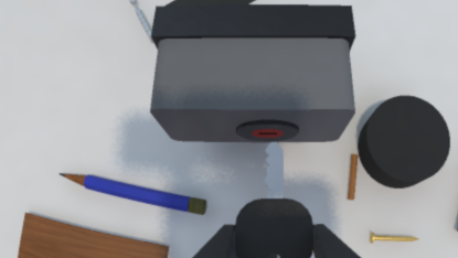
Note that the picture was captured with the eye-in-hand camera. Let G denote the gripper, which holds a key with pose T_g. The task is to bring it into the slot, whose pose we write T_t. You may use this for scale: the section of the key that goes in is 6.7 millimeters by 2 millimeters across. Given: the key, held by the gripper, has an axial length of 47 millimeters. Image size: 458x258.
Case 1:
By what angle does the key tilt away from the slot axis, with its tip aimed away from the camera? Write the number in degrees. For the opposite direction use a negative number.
0
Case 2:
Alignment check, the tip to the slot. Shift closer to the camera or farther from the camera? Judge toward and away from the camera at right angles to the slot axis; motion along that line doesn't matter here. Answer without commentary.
Farther
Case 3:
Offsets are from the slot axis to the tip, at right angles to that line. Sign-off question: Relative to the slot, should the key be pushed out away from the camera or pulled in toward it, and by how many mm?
Out away from the camera, 11.4 mm
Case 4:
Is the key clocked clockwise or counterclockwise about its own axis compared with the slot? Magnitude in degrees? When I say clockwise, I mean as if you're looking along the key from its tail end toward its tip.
Unclear from this view: somewhere between 25° clockwise and 3° counterclockwise. I'd look again from closer, or from another side.
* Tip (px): (273, 143)
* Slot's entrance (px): (267, 133)
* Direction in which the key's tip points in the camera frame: [0.00, -0.90, 0.43]
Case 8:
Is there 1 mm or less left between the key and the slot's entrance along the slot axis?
No
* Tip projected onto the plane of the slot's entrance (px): (273, 124)
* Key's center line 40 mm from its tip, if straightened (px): (274, 254)
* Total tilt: 0°
